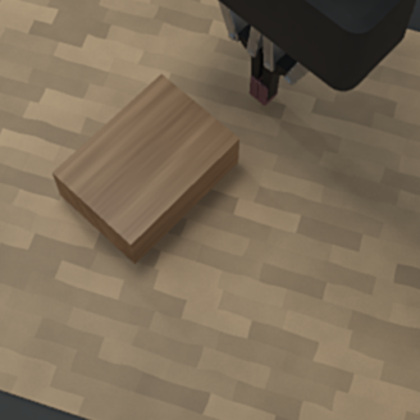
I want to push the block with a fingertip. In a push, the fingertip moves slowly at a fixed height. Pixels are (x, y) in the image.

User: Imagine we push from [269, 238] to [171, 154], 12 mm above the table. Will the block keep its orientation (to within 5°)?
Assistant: No
